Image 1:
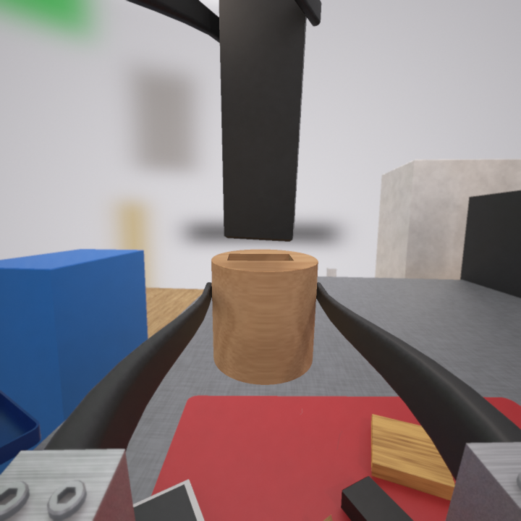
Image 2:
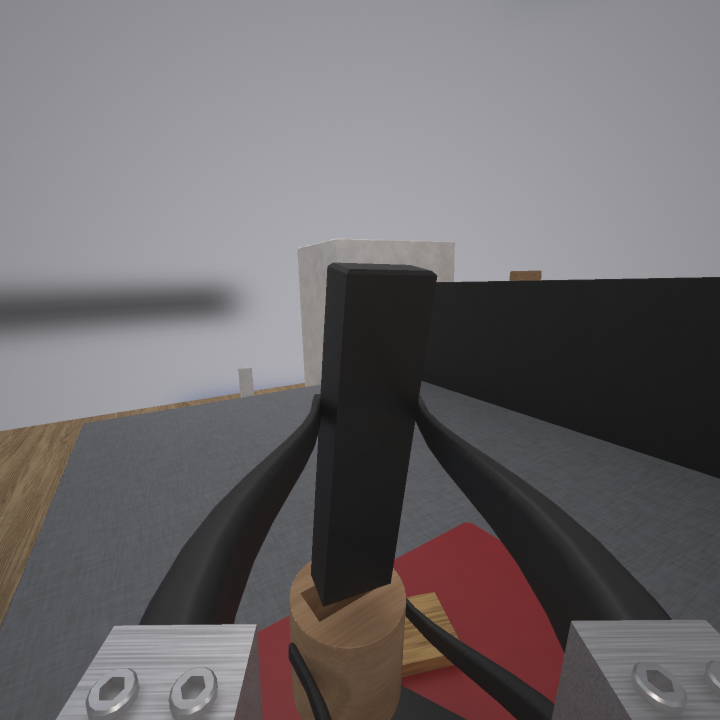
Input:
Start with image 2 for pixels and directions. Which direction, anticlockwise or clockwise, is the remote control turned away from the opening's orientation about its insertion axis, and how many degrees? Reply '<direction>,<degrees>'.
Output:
clockwise,11
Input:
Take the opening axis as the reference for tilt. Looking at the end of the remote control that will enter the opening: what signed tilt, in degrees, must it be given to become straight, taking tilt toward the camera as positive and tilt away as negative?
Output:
5°
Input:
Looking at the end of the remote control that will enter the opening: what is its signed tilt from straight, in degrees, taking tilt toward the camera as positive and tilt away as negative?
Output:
-5°
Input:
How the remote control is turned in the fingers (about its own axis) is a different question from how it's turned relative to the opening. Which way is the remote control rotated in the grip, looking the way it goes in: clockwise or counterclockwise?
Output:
counterclockwise
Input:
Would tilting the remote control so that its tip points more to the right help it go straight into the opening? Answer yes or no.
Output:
yes
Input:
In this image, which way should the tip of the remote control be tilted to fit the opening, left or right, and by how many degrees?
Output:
Right, 4 degrees
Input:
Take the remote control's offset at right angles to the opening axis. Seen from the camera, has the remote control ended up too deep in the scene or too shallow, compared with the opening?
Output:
Too shallow
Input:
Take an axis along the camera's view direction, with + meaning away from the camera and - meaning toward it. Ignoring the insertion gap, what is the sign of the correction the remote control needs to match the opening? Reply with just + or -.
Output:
+
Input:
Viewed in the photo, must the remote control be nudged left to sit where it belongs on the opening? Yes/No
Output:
Yes
